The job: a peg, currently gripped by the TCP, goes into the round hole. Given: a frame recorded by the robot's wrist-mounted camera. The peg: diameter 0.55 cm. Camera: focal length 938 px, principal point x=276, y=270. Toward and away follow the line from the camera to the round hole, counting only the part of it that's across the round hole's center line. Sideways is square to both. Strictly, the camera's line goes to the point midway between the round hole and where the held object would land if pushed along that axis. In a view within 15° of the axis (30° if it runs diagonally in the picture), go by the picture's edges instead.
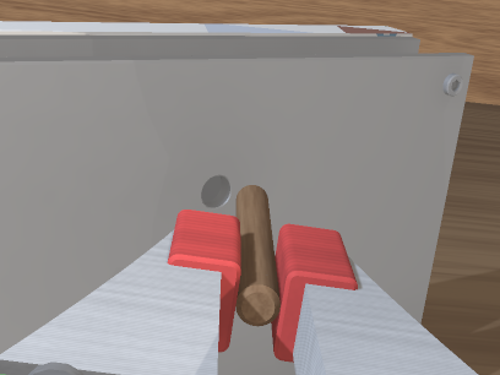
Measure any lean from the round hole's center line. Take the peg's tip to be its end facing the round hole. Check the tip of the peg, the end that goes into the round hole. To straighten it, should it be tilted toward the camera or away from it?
Toward the camera
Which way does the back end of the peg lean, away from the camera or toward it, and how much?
Toward the camera, 31 degrees.
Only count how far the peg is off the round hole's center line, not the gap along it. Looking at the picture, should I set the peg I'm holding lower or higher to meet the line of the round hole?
lower
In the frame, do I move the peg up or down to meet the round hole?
down
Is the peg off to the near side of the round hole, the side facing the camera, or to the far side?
far
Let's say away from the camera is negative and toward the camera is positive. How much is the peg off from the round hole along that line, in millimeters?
-3 mm
